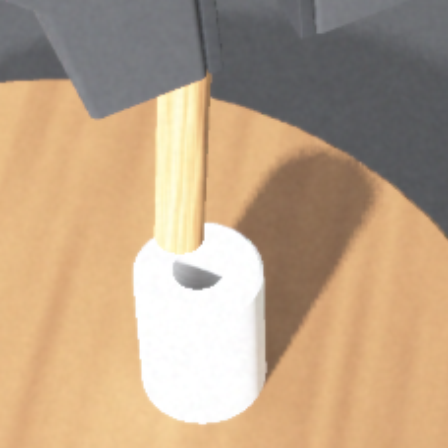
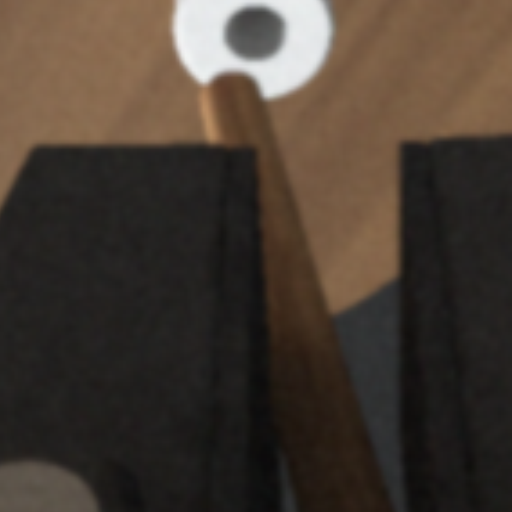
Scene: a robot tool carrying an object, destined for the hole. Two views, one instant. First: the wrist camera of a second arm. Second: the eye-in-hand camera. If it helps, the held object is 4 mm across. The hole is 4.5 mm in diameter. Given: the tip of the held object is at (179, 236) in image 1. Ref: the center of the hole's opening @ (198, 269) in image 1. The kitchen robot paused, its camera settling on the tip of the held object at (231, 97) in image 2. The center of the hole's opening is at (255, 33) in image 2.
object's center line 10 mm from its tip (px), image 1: (182, 144)
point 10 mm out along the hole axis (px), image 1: (193, 190)
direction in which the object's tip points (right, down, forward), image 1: [-0.09, 0.72, 0.69]
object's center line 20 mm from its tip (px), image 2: (279, 277)
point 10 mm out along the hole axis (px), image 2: (262, 113)
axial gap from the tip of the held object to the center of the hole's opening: 6.3 mm
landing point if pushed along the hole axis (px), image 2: (229, 48)
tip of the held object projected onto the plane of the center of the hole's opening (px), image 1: (182, 285)
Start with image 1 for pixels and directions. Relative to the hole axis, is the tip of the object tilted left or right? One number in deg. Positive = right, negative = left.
-4.0
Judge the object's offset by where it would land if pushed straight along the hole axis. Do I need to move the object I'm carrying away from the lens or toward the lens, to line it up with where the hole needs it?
I need to move it away from the lens.
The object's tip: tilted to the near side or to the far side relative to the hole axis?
near side
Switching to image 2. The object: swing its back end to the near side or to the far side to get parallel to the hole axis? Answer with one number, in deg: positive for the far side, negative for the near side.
3.5
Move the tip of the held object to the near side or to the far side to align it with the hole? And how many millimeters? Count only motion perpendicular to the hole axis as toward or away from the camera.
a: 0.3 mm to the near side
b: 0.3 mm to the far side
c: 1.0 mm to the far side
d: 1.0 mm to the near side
d
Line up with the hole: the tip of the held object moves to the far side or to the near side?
near side
